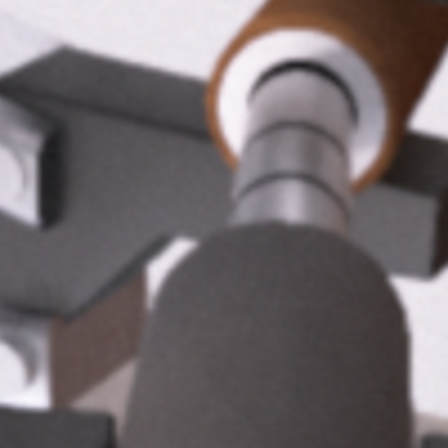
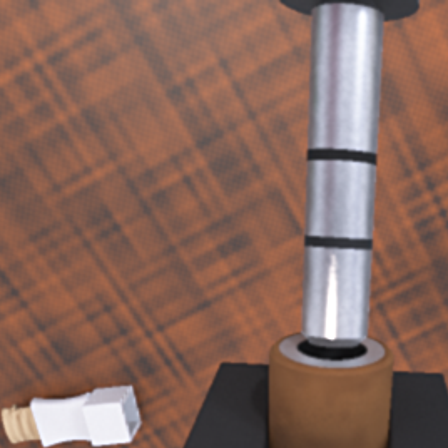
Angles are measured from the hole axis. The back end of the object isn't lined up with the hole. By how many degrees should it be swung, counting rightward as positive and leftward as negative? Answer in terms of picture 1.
-11°

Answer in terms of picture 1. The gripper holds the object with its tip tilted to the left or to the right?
The tip is tilted to the left.

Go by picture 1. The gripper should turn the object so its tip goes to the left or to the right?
So the tip goes to the right.
